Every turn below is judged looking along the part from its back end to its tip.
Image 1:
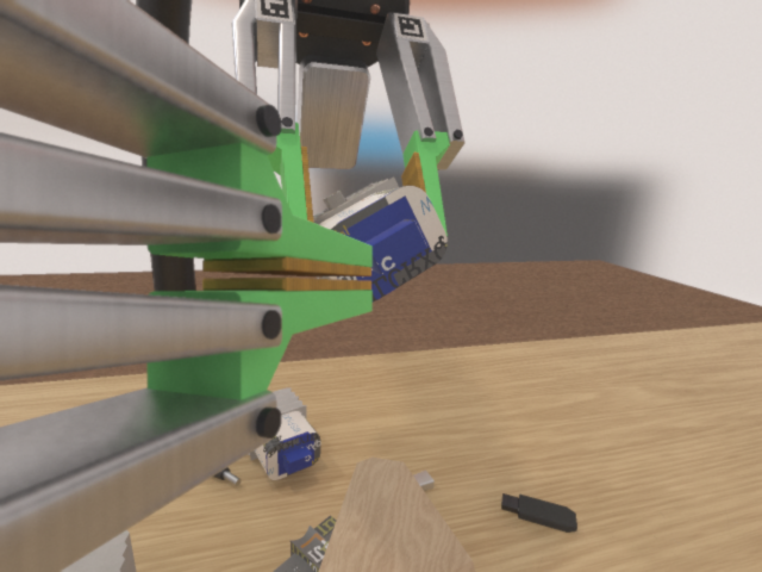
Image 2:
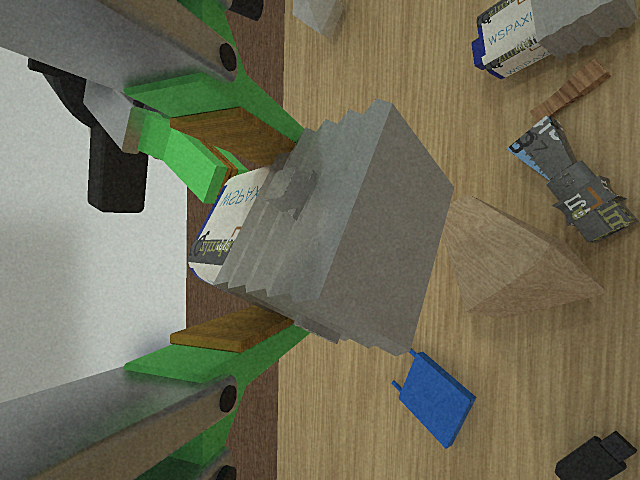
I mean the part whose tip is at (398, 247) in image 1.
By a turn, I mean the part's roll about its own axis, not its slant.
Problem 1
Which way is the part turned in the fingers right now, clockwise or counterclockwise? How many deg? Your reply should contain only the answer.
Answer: 29° clockwise
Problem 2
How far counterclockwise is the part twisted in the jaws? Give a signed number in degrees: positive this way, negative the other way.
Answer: -29
